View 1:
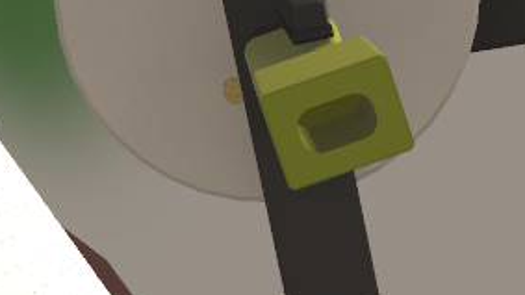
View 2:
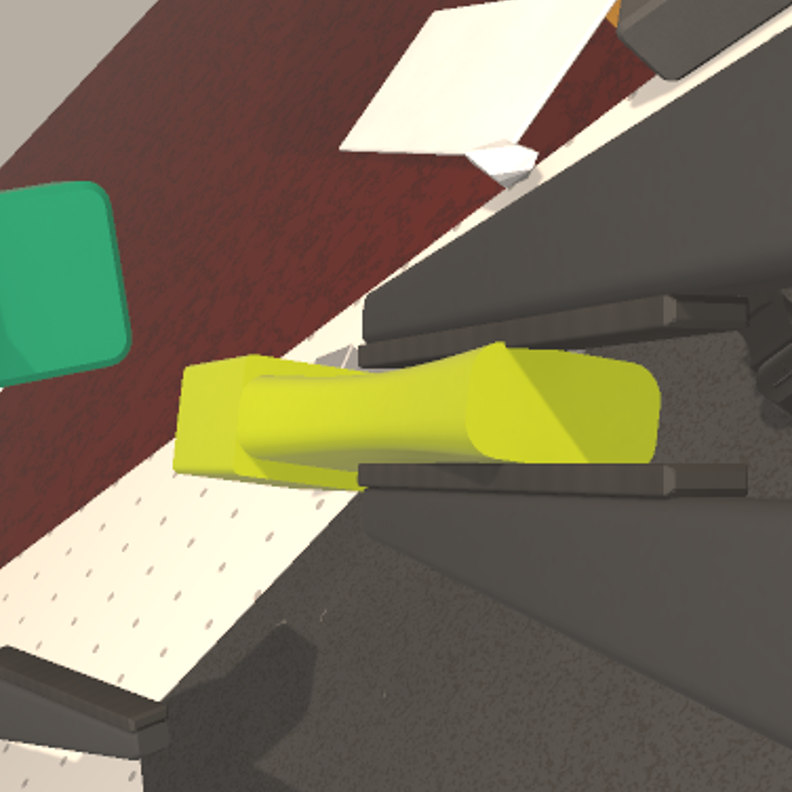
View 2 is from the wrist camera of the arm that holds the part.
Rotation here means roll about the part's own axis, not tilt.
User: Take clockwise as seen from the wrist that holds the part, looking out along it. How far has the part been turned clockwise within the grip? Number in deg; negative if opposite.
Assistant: 7.1

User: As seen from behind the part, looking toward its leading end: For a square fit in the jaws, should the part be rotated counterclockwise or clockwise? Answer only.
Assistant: counterclockwise

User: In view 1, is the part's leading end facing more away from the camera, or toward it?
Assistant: toward

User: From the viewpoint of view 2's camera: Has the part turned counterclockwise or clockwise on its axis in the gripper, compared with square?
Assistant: clockwise

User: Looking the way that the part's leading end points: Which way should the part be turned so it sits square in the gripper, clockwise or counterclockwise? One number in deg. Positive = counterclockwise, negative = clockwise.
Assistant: 7.1
